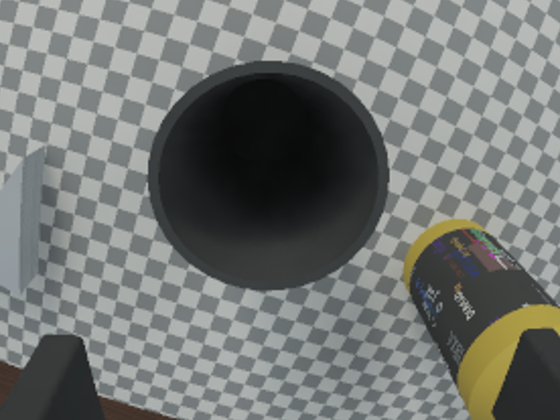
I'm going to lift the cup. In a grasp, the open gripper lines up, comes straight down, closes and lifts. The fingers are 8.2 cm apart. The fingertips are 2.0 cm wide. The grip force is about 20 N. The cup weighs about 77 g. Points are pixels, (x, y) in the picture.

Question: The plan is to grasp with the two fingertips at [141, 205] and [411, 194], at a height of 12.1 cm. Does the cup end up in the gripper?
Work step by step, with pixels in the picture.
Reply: Way in: clear.
Between the pads: nothing. They close 0.6 cm short of it.
Answer: No
